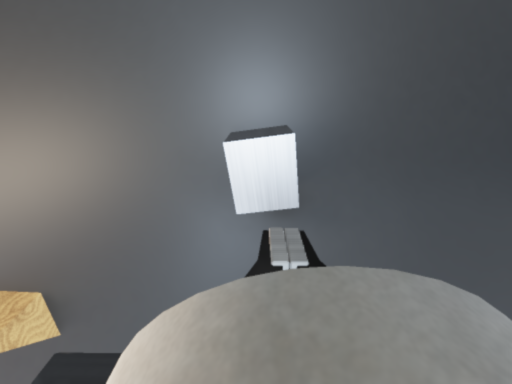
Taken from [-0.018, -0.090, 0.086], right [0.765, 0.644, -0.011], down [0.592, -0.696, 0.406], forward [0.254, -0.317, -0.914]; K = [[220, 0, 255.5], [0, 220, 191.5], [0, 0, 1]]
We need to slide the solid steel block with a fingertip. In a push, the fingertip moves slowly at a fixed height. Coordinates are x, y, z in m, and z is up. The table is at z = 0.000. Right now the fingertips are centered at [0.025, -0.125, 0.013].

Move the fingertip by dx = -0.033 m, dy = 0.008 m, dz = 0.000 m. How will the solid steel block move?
It slides, and turns clockwise by about 30° (seen from above).

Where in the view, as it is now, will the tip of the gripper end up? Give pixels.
[229, 177]

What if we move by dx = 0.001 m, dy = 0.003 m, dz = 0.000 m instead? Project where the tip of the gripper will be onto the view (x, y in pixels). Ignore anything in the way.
[290, 237]
